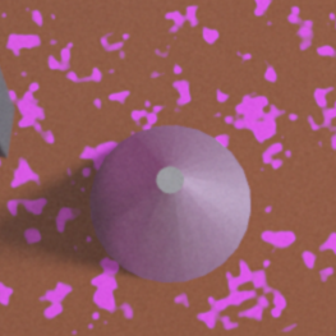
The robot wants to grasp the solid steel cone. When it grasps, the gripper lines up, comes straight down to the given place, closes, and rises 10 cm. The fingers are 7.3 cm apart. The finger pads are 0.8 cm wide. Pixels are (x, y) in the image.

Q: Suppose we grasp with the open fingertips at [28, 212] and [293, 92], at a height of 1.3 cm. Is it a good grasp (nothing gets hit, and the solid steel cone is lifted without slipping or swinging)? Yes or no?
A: No
